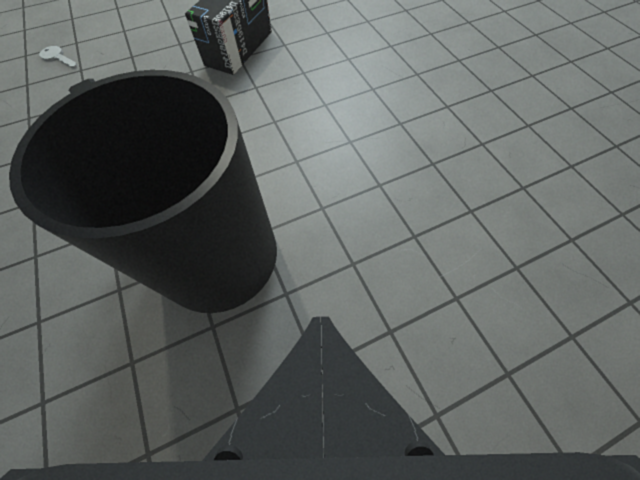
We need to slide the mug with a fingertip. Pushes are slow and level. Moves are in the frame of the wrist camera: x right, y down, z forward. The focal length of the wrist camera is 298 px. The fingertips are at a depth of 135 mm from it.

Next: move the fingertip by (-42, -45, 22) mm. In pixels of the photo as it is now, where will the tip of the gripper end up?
(240, 228)

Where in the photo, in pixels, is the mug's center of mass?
(186, 213)

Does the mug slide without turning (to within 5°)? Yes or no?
No
